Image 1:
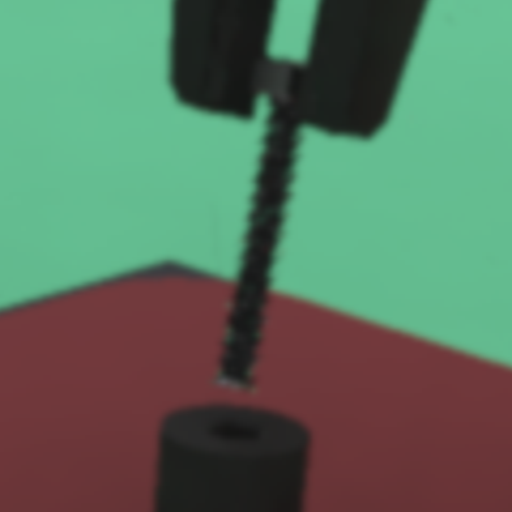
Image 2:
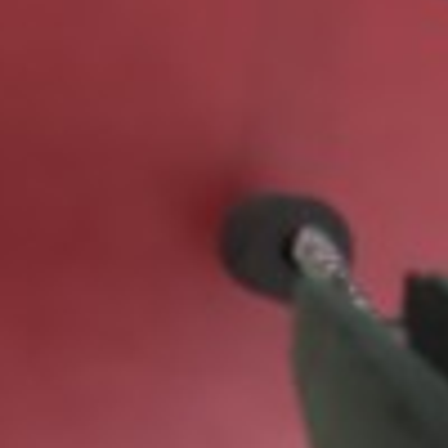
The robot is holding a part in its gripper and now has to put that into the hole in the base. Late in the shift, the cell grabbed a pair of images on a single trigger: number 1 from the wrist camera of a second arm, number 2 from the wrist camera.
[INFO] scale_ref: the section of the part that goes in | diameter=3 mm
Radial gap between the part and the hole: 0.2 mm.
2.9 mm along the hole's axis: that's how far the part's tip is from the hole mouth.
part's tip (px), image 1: (233, 387)
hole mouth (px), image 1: (235, 429)
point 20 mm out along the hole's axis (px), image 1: (261, 118)
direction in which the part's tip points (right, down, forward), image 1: [-0.19, 0.98, 0.10]
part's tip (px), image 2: (310, 245)
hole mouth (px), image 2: (301, 251)
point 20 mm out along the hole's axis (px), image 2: (365, 267)
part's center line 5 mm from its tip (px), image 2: (326, 270)
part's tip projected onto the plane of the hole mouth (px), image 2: (302, 243)
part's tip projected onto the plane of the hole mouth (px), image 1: (229, 432)
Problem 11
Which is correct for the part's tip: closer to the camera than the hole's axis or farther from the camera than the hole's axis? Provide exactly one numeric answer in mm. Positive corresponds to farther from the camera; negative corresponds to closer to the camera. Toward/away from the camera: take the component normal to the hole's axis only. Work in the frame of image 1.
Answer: -1
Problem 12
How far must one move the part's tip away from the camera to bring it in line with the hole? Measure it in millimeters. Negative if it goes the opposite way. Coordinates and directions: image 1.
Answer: 1
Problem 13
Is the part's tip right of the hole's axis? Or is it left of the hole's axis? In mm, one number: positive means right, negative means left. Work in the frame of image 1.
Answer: 0
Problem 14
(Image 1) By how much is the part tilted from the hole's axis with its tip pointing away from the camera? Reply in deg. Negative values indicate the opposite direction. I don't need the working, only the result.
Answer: -19
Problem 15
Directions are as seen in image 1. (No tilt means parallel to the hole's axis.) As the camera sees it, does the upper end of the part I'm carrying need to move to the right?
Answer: No
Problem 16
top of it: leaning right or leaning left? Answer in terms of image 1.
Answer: right
